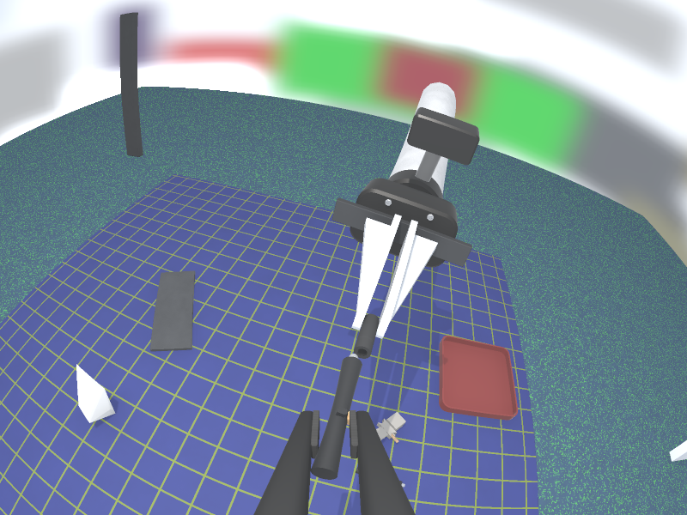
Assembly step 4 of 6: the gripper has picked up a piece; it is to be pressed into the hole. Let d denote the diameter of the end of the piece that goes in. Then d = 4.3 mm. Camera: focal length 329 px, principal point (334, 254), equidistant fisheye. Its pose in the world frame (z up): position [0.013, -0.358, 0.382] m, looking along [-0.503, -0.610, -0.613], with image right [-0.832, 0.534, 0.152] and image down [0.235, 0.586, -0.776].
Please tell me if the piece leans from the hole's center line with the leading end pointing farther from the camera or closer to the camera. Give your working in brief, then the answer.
If it were straight, the piece would be seen about 48° from end-on
It's seen about 44° from end-on
Its tail end leans 48 - 44 = 4° closer to the camera, so its leading end points farther from the camera
Answer: farther
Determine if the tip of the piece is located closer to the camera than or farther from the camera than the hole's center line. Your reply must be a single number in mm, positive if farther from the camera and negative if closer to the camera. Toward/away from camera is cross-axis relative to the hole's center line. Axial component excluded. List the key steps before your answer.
Leading end at (353, 356), hole at (362, 352)
Gap along the axis ≈ 1.7 mm
Pushed straight in, it lands at (354, 353)
Its miss has a component of 3.1 px farther from the camera
Scale that way ≈ 1.49 px/mm
Offset = 3.1 / 1.49 = 2.1 mm
Answer: 2.1
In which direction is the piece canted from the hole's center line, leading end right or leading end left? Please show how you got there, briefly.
Leading end at (353, 356)
50 mm back along its center line: (329, 451)
If it were straight, that would be at (321, 453)
The difference has a component of 7.2 px right
At about 2.89 px/mm, that's 7.2 / 2.89 = 2.5 mm
Its tail end leans asin(2.5 / 50) = 3° that way, so its leading end points left
Answer: left
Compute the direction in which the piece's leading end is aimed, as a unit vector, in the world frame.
[-0.71, -0.68, -0.17]
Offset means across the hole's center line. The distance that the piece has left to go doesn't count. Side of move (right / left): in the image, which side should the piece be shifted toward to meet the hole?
Right
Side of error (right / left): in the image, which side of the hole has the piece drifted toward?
Left
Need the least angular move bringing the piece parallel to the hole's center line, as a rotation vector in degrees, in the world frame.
[-2, 3, -3]
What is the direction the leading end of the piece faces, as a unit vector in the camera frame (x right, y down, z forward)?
[0.20, -0.43, 0.88]
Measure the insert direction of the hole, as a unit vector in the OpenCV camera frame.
[0.26, -0.48, 0.84]
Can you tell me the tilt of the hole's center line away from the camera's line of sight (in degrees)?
47°
